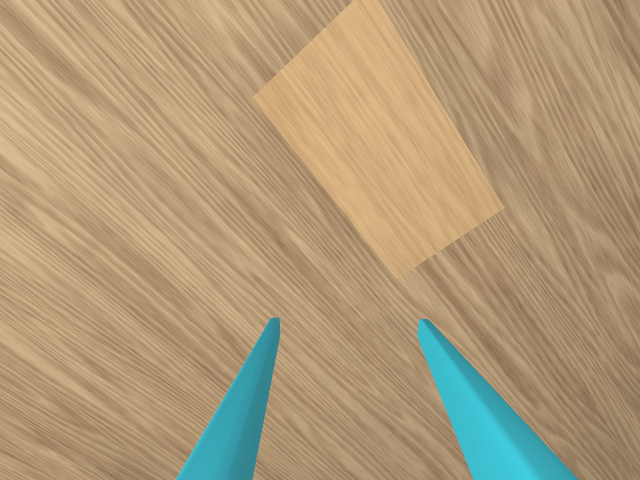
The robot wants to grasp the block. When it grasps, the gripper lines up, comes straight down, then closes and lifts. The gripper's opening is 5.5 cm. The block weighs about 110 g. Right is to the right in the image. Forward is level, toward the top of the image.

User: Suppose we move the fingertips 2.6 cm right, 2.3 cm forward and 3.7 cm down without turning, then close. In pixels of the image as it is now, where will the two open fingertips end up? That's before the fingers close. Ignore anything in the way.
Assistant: [341, 240] and [453, 241]

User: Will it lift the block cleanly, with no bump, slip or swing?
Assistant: No.
